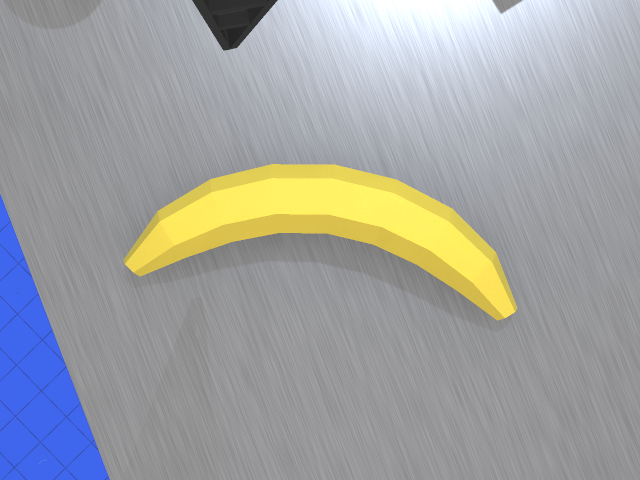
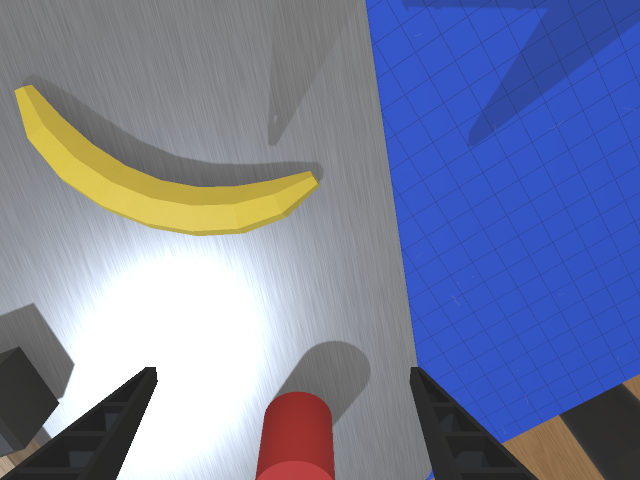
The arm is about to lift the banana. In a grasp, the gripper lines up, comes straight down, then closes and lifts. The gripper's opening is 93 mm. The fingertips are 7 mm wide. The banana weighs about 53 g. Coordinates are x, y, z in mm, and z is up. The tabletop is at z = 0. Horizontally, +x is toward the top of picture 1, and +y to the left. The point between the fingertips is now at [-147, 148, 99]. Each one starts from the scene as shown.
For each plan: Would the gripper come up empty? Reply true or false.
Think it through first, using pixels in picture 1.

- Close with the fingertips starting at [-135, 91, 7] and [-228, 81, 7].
Open fingertips: [283, 98] and [309, 336]
Their height above the table: 7 mm
Way in: clear.
The fingers overlap it by 16 mm from their tips.
Width at the pads: 27 mm
Once gripped, the pads press on it head-on.
Weight: about 53 g
Center of mass: [328, 221], 15 mm horizontally from the middle of where it's gripped
The pads can hold that.
Answer: false

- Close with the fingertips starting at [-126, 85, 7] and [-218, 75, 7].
Open fingertips: [298, 74] and [324, 312]
Their height above the table: 7 mm
Way in: clear.
The fingers overlap it by 16 mm from their tips.
Width at the pads: 27 mm
Once gripped, the pads press on it about 5° from head-on.
Weight: about 53 g
Center of mass: [328, 221], 10 mm horizontally from the middle of where it's gripped
The pads can hold that.
Answer: false

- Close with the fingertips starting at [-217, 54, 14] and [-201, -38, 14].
Open fingertips: [380, 311] and [623, 268]
Their height above the table: 14 mm
Way in: clear.
The fingers overlap it by 3 mm from their tips.
They meet a corner or a slope.
That's too steep for friction to hold.
Answer: true

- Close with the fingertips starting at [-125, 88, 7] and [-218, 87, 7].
Open fingertips: [290, 72] and [292, 312]
Their height above the table: 7 mm
Way in: clear.
The fingers overlap it by 16 mm from their tips.
Width at the pads: 26 mm
Once gripped, the pads press on it head-on.
Weight: about 53 g
Center of mass: [328, 221], 17 mm horizontally from the middle of where it's gripped
The pads can hold that.
Answer: false

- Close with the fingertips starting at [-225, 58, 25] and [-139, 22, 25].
Open fingertips: [370, 334] and [470, 99]
Their height above the table: 25 mm
Way in: clear.
Between the pads: nothing. They close 3 mm short of it.
Answer: true
